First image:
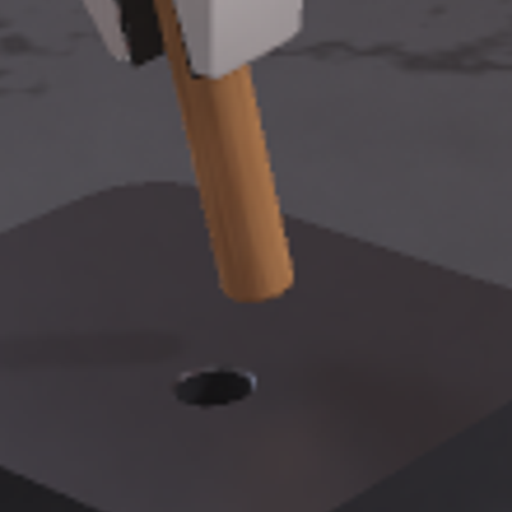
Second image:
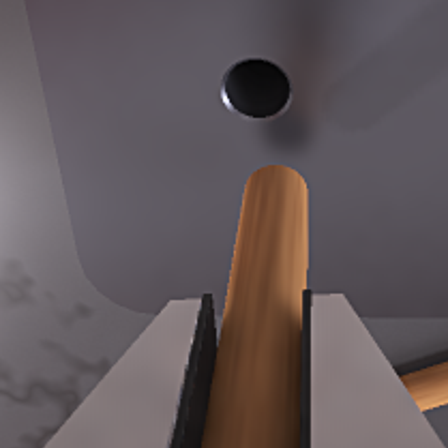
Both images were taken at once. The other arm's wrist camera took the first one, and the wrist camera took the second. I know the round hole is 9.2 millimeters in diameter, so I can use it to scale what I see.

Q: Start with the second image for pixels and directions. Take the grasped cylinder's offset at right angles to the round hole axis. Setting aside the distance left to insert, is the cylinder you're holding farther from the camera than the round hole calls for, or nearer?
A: Farther
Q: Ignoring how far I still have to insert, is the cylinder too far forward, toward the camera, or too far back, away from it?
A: It's too far back.
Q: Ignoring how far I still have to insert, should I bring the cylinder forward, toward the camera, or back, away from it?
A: I should bring it forward.
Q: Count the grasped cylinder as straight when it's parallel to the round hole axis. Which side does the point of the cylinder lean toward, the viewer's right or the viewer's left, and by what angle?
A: The viewer's left, 2°
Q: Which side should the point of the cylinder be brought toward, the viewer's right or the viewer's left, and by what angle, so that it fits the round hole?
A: The viewer's right, 2°
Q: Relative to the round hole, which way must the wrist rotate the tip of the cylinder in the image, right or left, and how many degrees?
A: Right, 2 degrees
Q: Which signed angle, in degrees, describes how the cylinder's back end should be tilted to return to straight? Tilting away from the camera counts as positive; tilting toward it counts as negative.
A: +6°
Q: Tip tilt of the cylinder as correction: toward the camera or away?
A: As correction, the tip should be tilted 6° toward the camera.
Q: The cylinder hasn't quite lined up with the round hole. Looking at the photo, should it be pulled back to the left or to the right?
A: It should be pulled back to the left.
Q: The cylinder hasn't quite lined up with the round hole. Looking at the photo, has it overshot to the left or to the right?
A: It has overshot to the right.
